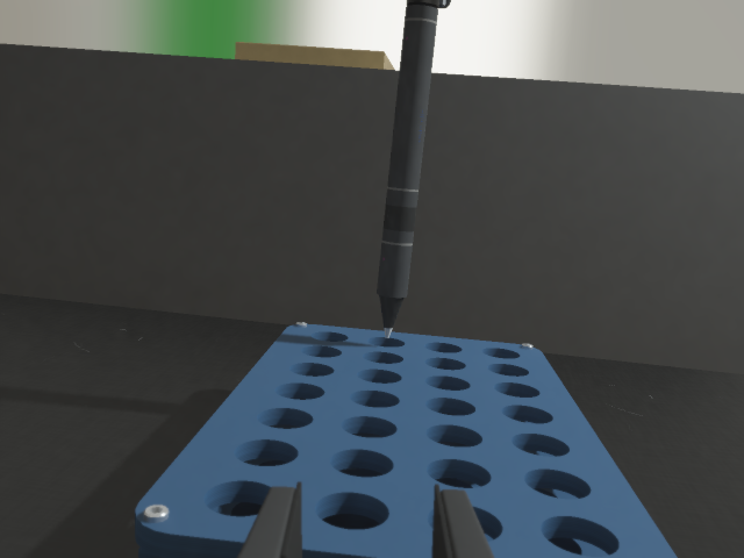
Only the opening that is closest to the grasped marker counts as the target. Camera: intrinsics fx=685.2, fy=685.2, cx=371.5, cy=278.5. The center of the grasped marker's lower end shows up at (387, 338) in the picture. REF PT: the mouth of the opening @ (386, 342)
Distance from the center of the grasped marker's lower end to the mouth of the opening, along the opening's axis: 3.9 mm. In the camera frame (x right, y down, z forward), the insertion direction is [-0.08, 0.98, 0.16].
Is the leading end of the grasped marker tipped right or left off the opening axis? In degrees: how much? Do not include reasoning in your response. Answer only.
left, 1°
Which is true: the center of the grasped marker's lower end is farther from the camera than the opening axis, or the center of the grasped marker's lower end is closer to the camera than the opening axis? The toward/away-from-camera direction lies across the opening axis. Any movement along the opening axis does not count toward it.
closer
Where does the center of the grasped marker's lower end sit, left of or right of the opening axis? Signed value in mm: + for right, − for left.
0.3
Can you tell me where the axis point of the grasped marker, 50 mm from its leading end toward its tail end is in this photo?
(400, 215)
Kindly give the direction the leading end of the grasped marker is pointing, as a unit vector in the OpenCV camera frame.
[-0.10, 0.98, 0.17]
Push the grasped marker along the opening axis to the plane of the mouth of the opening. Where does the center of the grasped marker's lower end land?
(386, 347)
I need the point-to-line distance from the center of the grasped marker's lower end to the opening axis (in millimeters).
8.3 mm
